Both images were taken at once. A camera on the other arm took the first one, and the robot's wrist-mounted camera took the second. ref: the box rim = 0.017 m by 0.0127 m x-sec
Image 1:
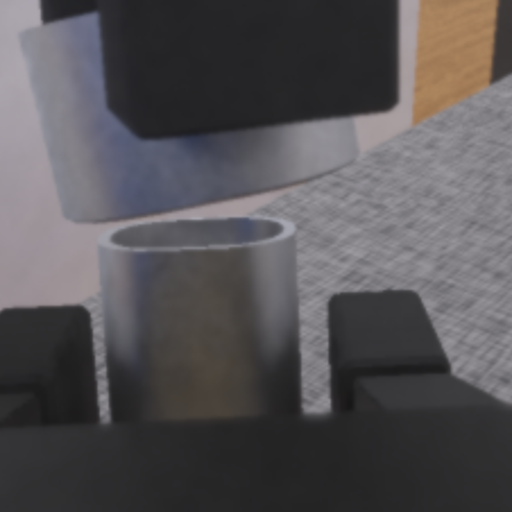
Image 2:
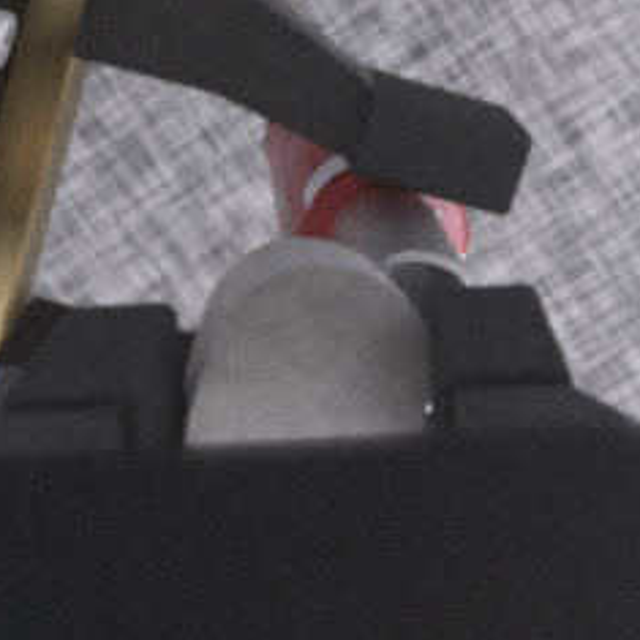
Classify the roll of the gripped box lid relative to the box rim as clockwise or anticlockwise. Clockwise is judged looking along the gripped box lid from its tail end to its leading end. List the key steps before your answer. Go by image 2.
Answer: Across its leading end, its midline runs from (196, 335) to (388, 384)
Matched to the box rim, that would run from (195, 338) to (389, 381)
So it's rolled about 2° clockwise
Final answer: Clockwise
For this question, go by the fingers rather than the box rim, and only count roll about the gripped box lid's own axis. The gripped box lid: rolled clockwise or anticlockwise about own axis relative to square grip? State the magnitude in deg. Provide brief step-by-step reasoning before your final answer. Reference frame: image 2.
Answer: Across its leading end, its midline runs from (196, 335) to (388, 384)
Square in the fingers, that would run from (191, 370) to (393, 350)
So it's rolled about 20° clockwise
Final answer: 20° clockwise
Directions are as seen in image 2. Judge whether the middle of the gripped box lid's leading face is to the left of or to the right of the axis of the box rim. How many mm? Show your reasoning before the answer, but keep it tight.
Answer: Leading end at (294, 360), box rim at (408, 335)
Gap along the axis ≈ 6.0 mm
Pushed straight on, it lands at (290, 333)
Its miss has a component of 113.5 px to the left
Scale that way ≈ 10.65 px/mm
Offset = 113.5 / 10.65 = 10.7 mm
Final answer: 10.7 mm left
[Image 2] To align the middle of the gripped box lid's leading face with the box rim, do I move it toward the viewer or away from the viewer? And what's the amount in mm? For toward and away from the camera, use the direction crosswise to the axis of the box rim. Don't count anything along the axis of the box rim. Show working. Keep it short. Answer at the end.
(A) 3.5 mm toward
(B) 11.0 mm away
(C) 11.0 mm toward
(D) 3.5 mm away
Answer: Image 2: leading end at (294, 360), box rim at (408, 335)
Image 1: leading end at (214, 183), box rim at (197, 232)
Let g be the gap along the axis, d the offset away from image 2's camera, and s the offset to the right in image 2
s ≈ -10.7 mm
In image 2 it looks -1.7 mm out along the axis: 0.42 g + 0.9 d + 0.1 s = -1.7
In image 1 it looks 3.5 mm out along the axis: 0.98 g + 0.09 d + 0.19 s = 3.5
Solving: g = 6.0 mm, d = -3.5 mm
Final answer: D
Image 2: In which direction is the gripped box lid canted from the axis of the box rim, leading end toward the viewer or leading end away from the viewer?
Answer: Away
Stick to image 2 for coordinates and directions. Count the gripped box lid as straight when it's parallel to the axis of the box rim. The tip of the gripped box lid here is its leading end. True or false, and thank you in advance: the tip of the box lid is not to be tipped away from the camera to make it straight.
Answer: True
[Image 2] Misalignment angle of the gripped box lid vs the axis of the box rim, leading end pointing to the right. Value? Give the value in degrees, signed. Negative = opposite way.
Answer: -5
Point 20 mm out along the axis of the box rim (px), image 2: (447, 436)
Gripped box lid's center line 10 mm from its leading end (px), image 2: (307, 393)
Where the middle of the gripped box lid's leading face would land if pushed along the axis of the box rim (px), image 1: (218, 261)
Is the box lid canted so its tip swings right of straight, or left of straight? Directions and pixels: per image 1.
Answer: Right
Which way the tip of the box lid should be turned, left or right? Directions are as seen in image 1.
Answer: It should be turned to the left.
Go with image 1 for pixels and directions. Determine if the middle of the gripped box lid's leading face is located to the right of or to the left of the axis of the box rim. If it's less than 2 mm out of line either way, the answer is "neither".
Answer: neither
